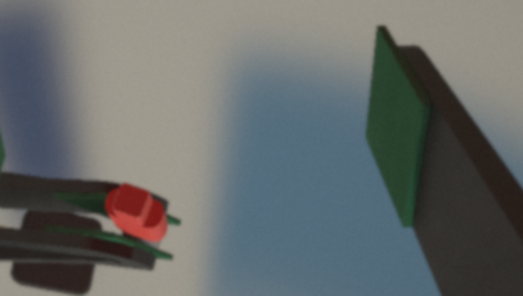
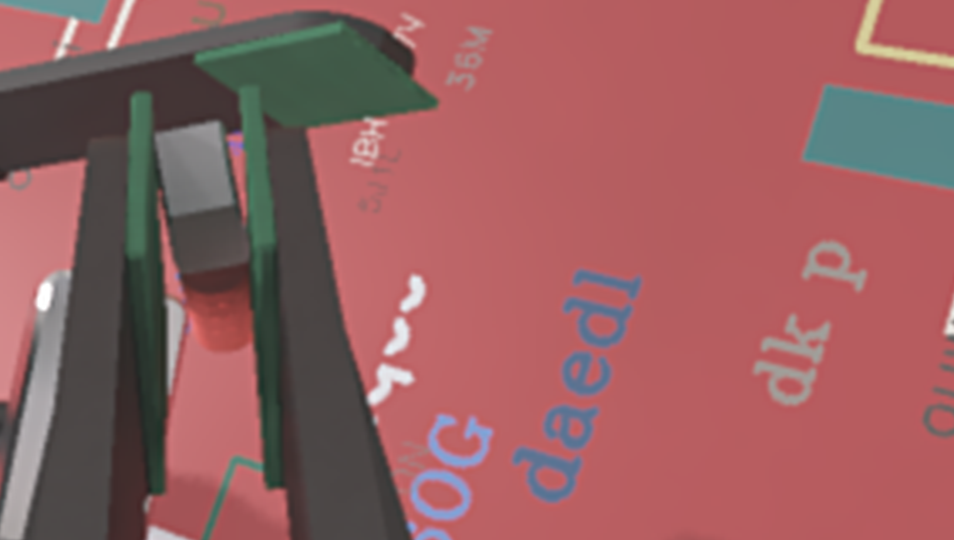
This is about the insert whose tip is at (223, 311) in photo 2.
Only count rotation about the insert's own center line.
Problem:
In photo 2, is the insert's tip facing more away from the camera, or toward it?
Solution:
Away
